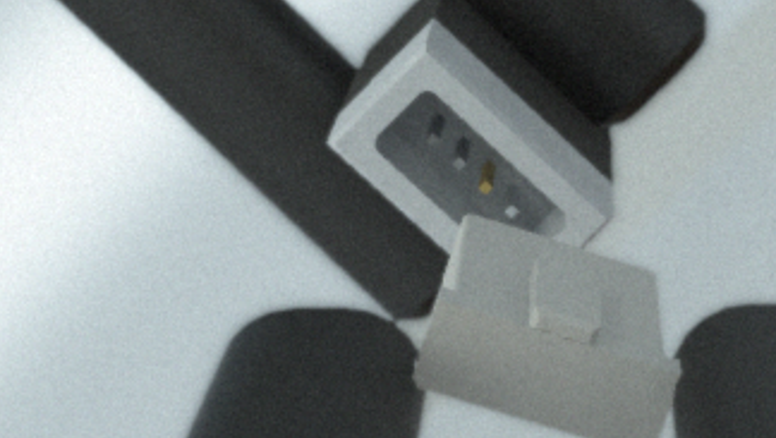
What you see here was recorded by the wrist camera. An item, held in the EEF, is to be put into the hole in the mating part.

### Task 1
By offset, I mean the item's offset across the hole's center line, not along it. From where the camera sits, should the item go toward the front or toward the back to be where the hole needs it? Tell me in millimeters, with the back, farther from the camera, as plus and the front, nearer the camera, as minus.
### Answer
-2.3 mm

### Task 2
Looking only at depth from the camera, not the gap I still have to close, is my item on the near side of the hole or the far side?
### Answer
It's on the far side.

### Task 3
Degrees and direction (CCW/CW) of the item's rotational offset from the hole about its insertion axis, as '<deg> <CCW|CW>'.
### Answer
26 CCW

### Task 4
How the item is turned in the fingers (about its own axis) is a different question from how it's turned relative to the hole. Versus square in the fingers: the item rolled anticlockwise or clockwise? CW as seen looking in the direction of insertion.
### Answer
clockwise

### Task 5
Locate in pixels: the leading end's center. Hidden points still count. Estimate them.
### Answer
(550, 275)

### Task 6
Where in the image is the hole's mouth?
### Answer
(471, 182)

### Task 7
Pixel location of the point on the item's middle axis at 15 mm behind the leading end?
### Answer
(546, 370)

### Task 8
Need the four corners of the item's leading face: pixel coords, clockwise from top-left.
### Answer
(465, 210), (658, 270), (633, 339), (441, 280)

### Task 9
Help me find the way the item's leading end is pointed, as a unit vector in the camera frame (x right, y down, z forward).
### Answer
[-0.01, -0.24, 0.97]

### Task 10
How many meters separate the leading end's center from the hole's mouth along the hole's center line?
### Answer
0.0101 m

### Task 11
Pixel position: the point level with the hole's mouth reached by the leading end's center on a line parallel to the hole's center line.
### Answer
(553, 223)
